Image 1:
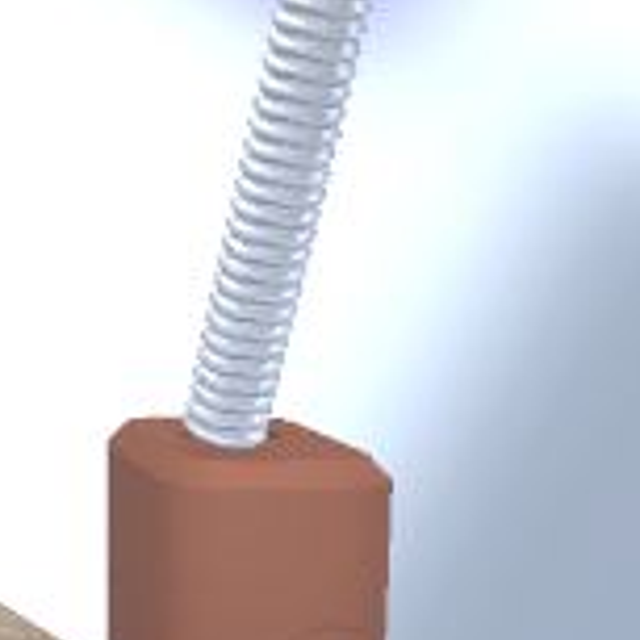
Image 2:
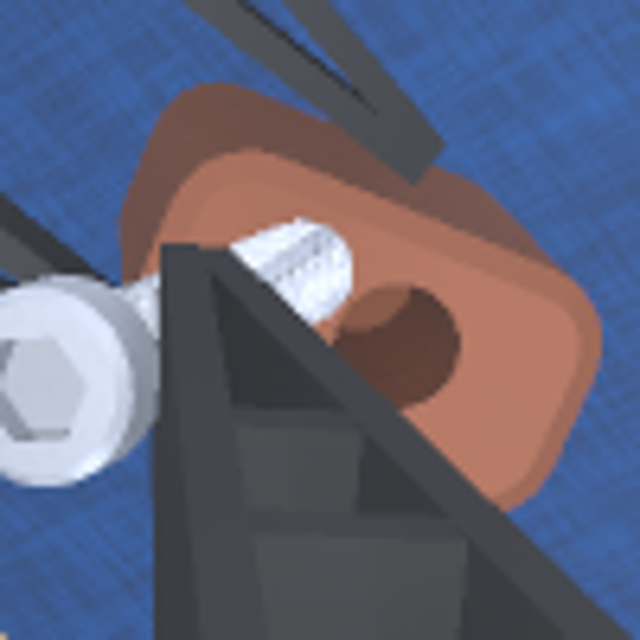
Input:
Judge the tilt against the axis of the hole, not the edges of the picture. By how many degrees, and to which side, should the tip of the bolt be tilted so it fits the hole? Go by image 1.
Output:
11.6° to the right
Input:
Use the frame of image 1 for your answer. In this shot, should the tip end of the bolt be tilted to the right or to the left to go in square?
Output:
It should be tilted to the right.
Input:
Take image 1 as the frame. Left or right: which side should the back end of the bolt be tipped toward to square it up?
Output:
Left
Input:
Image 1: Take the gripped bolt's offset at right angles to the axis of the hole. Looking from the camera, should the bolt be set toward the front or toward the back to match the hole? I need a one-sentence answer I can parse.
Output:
It should be set toward the back.
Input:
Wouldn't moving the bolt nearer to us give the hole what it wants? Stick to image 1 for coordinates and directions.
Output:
No
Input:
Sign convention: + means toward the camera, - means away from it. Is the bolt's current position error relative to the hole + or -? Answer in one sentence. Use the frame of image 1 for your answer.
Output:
The error is +.
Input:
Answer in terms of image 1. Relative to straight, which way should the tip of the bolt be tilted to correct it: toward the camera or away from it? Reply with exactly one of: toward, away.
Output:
toward
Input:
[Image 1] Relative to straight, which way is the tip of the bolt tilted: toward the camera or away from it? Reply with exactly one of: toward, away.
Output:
away
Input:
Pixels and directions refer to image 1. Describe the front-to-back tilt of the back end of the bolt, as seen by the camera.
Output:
Leaning toward the camera
